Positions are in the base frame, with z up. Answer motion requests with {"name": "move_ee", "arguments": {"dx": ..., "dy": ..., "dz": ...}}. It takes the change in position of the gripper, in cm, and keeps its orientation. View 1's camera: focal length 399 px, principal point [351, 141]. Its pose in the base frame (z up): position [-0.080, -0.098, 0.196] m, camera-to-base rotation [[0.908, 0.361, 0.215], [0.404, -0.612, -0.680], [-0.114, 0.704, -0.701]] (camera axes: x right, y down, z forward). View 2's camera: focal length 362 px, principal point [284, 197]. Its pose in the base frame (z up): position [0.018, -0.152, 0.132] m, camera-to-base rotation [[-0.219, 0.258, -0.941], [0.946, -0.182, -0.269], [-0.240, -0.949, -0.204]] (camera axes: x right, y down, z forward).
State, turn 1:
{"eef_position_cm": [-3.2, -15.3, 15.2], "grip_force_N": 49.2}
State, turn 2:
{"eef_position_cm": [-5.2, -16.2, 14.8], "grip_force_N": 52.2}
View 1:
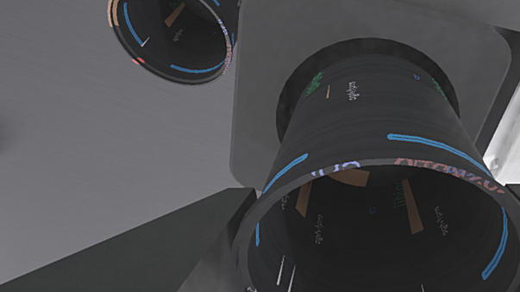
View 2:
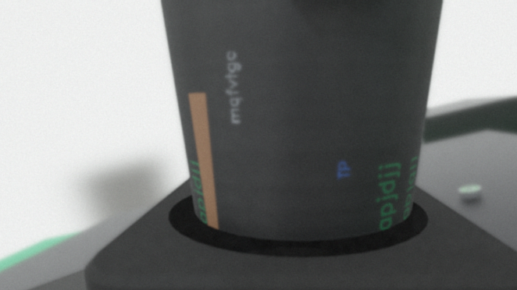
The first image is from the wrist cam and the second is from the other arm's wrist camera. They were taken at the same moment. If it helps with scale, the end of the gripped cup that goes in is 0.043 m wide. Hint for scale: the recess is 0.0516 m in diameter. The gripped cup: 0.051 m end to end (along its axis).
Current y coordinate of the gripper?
-16.2
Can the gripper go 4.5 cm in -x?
{"name": "move_ee", "arguments": {"dx": -4.5, "dy": 0.0, "dz": 0.0}}
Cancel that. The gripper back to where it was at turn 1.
{"name": "move_ee", "arguments": {"dx": 2.0, "dy": 0.9, "dz": 0.4}}
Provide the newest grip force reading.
52.2 N
